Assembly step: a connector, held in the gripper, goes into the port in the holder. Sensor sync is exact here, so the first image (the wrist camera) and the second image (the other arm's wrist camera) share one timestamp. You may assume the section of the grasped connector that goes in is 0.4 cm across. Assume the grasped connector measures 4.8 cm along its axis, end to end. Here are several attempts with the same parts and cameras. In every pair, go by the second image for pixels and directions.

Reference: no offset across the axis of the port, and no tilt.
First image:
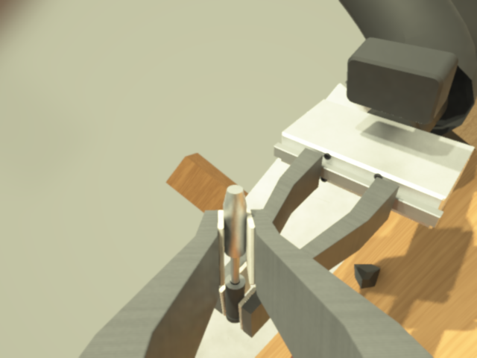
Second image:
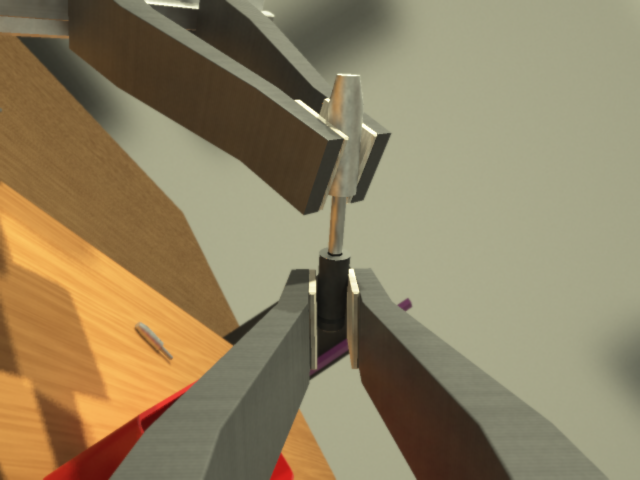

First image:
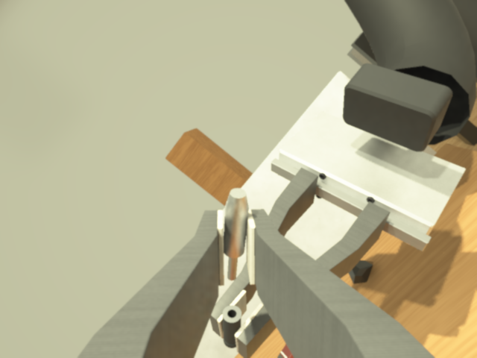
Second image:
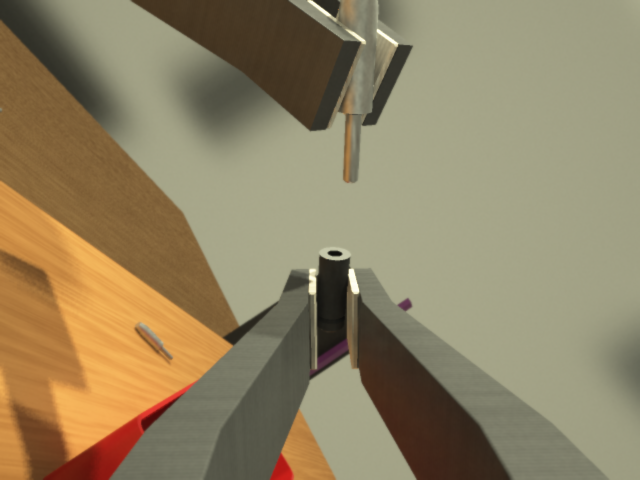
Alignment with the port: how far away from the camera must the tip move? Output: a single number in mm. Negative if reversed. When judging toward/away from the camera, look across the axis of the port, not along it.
2
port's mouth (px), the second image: (335, 253)

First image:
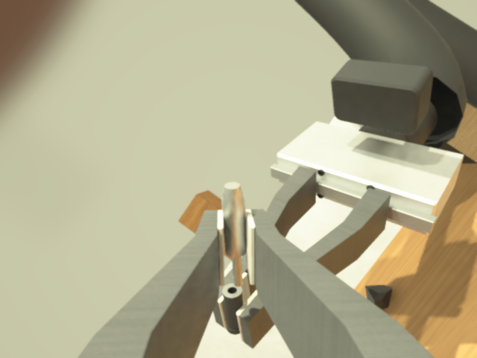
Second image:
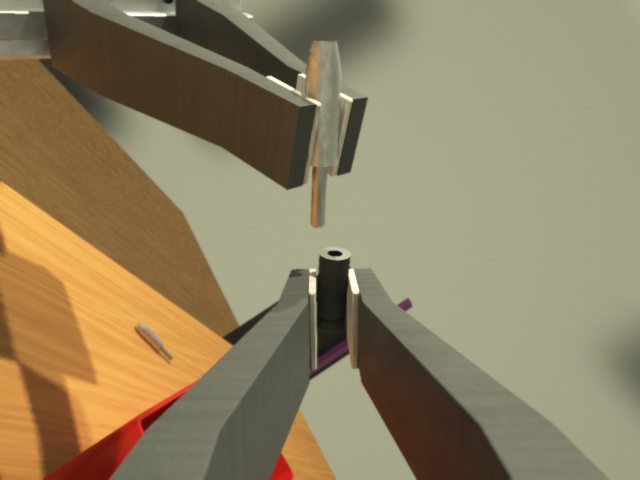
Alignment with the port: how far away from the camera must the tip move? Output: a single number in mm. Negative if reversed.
-1
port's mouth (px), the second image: (335, 253)

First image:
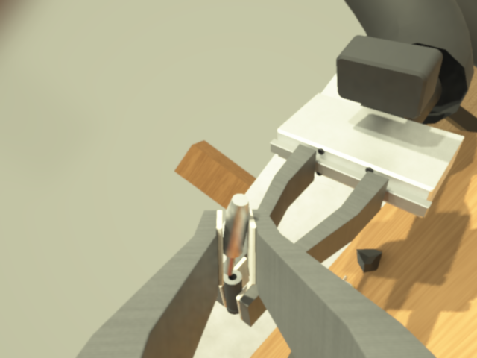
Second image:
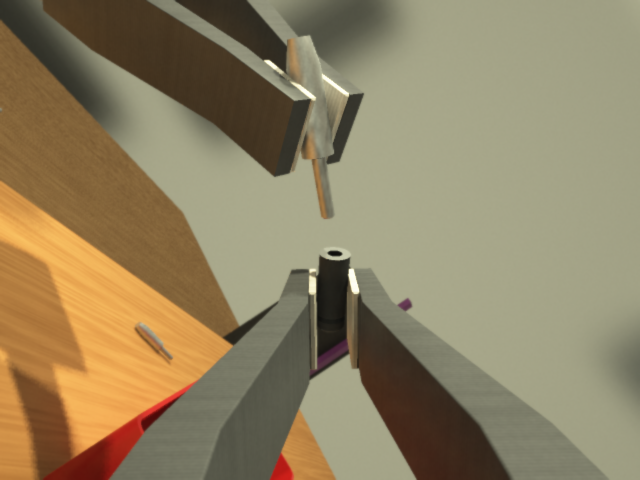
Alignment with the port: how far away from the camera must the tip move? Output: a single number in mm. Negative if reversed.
-4
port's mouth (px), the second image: (335, 253)

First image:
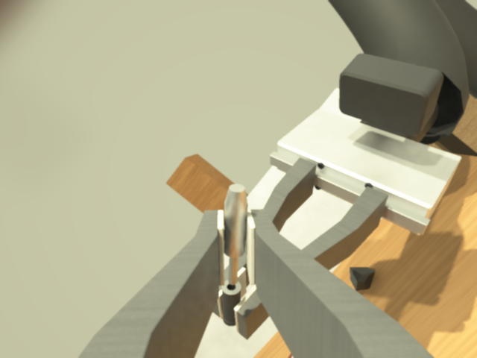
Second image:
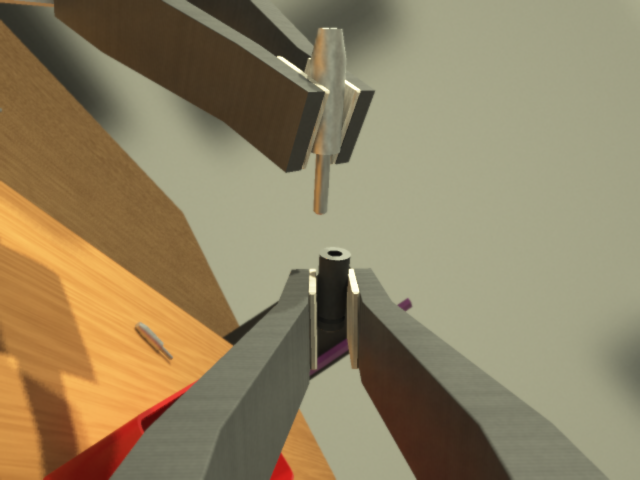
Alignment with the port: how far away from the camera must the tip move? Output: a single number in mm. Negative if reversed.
-4
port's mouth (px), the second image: (335, 253)
